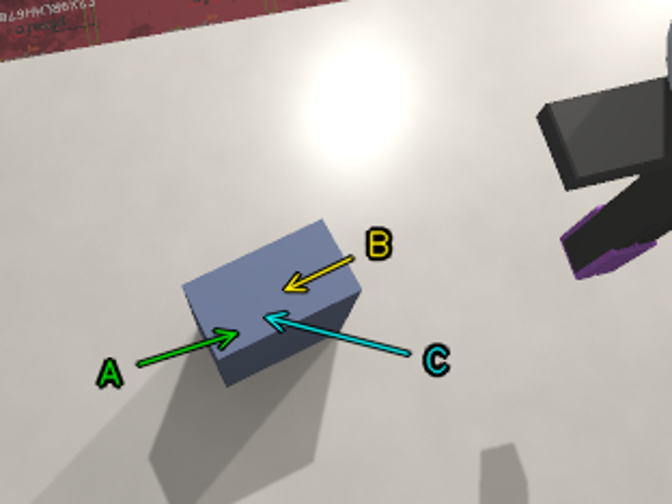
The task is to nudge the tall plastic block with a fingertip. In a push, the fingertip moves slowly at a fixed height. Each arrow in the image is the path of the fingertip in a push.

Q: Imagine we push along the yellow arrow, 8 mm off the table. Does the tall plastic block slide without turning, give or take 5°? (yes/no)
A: no
